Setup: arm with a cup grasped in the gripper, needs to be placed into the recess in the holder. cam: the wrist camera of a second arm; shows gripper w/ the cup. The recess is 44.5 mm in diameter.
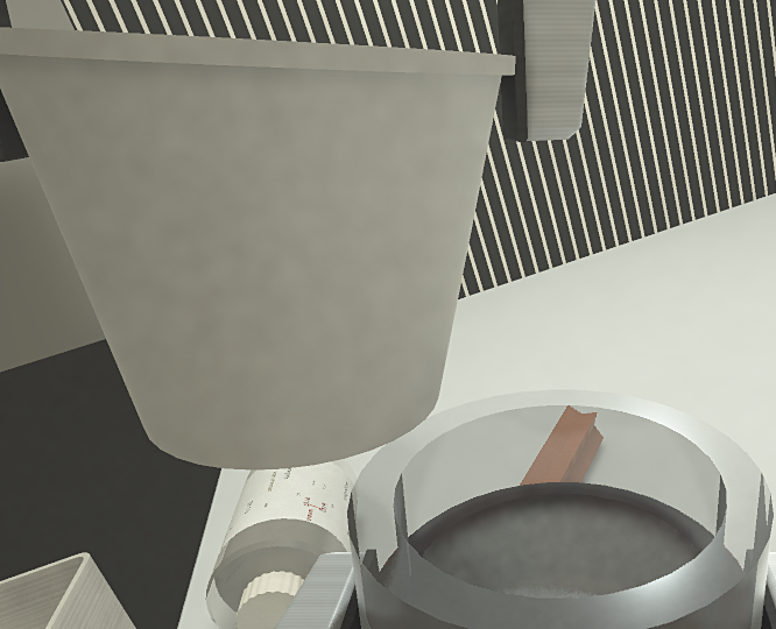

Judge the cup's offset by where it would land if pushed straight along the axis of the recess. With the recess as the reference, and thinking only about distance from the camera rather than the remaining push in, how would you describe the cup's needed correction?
Closer to the camera
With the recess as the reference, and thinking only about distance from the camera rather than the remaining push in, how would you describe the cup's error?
Further from the camera than the target
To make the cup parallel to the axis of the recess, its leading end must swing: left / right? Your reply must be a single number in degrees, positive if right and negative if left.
3
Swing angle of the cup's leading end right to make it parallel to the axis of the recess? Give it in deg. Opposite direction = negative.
3
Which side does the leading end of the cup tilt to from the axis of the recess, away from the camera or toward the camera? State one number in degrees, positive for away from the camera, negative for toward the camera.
0
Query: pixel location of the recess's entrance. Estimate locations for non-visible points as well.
x=560, y=480
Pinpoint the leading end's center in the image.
x=300, y=396
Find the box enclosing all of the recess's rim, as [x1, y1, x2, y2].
[393, 405, 725, 598]
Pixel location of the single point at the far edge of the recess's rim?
x=532, y=406
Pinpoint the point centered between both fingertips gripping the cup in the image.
x=286, y=148
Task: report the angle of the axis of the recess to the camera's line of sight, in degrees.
57 degrees
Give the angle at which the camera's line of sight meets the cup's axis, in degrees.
65 degrees
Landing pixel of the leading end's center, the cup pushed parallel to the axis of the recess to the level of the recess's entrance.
x=313, y=480
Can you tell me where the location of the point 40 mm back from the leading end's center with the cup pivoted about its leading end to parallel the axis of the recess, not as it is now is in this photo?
x=253, y=74
